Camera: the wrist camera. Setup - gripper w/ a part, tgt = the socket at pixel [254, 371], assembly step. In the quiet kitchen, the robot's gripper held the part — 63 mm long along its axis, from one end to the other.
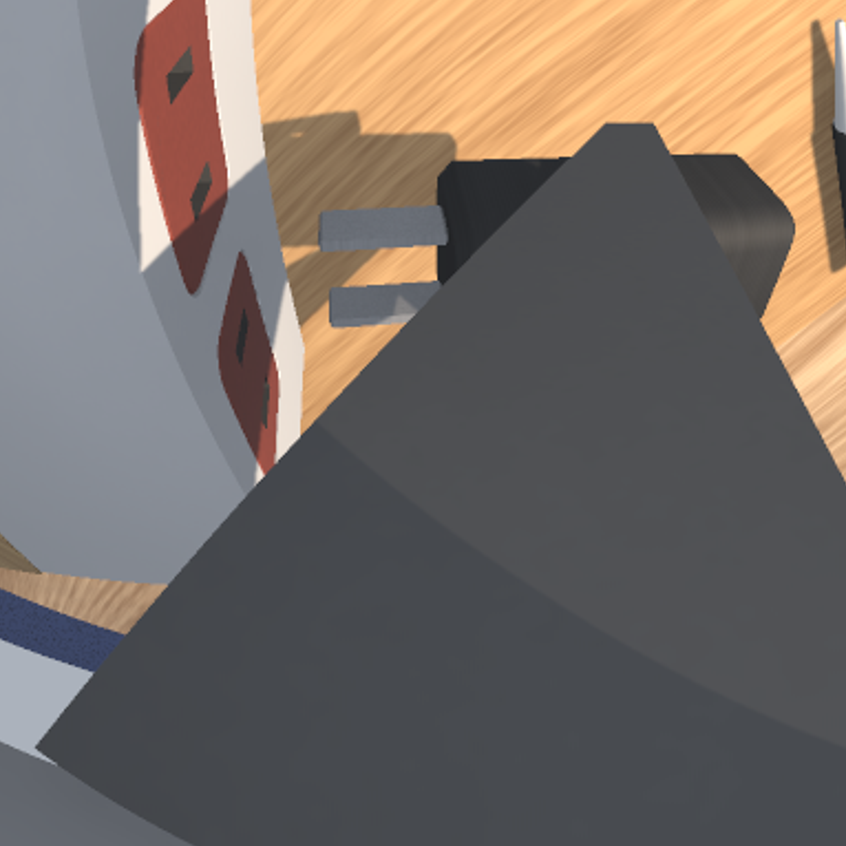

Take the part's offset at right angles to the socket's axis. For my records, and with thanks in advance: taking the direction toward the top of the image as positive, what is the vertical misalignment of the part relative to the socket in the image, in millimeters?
+12.3 mm
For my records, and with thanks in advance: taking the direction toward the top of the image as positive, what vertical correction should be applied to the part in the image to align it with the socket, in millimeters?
-12.3 mm
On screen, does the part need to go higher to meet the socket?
No
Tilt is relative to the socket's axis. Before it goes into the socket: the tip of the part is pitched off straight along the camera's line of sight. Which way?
Toward the lens
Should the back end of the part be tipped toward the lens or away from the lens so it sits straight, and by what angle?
Toward the lens, 3°
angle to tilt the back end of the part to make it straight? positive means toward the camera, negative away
+3°
